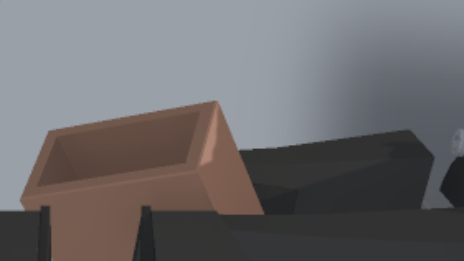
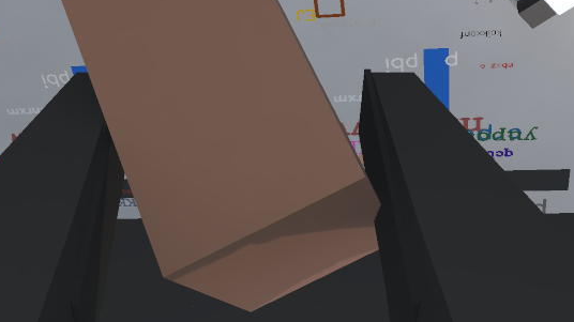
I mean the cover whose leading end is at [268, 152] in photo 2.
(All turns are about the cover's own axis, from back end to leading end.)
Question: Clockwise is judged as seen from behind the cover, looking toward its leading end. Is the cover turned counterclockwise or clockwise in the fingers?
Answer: counterclockwise

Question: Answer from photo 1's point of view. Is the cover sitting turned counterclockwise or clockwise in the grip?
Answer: clockwise

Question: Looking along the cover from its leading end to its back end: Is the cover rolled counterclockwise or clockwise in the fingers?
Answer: clockwise

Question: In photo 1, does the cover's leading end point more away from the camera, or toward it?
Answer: toward

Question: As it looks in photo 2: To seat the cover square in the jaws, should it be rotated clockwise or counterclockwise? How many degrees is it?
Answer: clockwise, 23 deg
